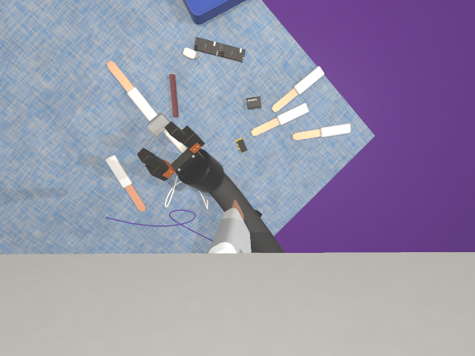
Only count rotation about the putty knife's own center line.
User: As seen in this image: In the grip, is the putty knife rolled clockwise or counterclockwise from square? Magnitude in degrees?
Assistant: 28° counterclockwise
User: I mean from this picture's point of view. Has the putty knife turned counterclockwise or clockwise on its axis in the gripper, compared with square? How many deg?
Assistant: 28° counterclockwise
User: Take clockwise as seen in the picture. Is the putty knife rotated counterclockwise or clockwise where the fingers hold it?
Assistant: Counterclockwise
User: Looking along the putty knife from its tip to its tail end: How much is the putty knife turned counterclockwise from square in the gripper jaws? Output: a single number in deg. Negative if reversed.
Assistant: -28
